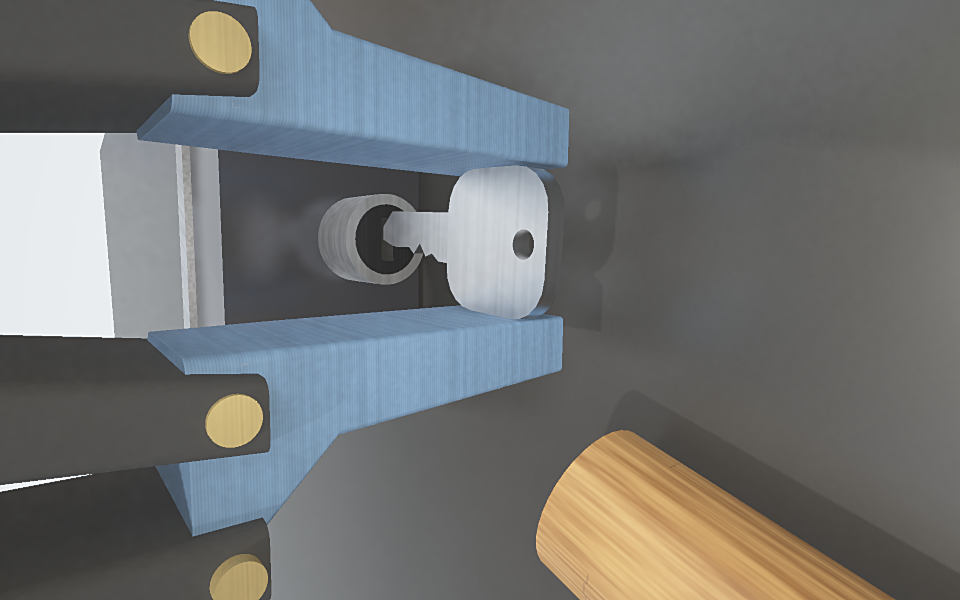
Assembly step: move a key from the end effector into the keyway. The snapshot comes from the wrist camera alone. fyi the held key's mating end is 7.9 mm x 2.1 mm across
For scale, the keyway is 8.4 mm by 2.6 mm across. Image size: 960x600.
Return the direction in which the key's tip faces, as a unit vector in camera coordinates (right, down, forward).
[-0.65, -0.13, 0.75]
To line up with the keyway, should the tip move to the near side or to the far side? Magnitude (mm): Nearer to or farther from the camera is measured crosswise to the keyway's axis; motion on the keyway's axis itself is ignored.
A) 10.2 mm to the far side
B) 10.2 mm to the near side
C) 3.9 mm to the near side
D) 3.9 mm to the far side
D
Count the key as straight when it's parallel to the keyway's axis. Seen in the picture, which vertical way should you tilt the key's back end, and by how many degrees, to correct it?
Up, 3°
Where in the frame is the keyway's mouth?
(387, 239)
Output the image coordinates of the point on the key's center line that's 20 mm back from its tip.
(455, 238)
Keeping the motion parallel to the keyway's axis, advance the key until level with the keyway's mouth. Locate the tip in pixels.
(369, 233)
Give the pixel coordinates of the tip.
(388, 233)
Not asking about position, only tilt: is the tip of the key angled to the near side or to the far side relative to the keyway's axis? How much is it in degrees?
Near side, 1 degree
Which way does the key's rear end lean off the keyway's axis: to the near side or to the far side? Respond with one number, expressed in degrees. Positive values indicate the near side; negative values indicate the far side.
-1
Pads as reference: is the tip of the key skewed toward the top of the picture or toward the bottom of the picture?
Up
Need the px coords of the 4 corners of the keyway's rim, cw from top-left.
(381, 217), (393, 218), (393, 260), (381, 261)
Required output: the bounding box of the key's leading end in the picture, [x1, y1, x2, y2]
[383, 226, 393, 239]
